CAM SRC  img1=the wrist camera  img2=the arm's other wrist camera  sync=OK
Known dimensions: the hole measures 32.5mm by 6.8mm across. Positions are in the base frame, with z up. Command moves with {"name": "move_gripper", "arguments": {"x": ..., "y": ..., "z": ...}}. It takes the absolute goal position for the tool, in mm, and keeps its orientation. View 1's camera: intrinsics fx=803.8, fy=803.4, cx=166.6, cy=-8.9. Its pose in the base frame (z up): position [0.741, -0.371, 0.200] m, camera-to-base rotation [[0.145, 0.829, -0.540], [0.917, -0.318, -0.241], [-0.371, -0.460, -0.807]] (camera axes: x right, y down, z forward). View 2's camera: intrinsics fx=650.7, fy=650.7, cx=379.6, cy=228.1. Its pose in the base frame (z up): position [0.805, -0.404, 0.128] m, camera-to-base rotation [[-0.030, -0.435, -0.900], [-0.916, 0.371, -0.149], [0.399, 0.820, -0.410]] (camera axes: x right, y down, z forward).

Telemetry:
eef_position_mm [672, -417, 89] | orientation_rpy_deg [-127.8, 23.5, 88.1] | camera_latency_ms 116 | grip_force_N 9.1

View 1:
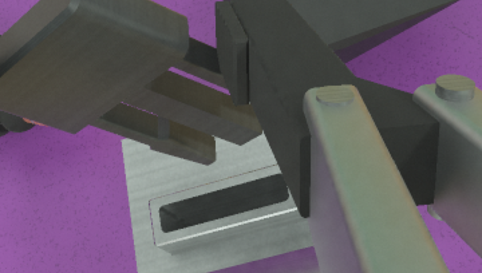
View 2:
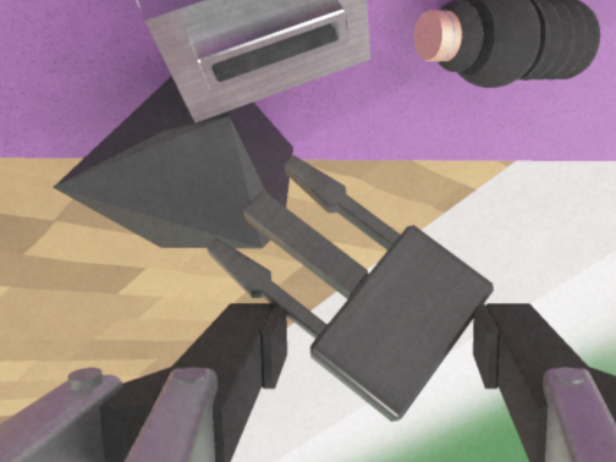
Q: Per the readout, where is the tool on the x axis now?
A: 672 mm

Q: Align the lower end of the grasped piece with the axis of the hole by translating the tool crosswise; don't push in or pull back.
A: {"name": "move_gripper", "arguments": {"x": 673, "y": -436, "z": 89}}

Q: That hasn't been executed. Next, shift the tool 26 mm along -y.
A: {"name": "move_gripper", "arguments": {"x": 672, "y": -443, "z": 89}}
